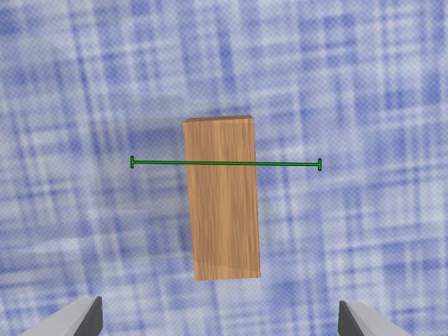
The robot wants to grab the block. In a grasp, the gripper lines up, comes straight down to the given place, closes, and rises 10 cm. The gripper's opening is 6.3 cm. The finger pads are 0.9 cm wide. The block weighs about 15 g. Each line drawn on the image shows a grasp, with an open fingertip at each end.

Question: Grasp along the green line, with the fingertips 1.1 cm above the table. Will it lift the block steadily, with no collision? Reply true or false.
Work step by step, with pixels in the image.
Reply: Open fingertips: (132, 162) and (319, 164)
Way in: clear.
The fingers overlap it by 1.0 cm from their tips.
Width at the pads: 2.1 cm
Once gripped, the pads press on it head-on.
Weight: about 15 g
Center of mass: (223, 194), 1.1 cm horizontally from the middle of where it's gripped
The pads can hold that.
Answer: true
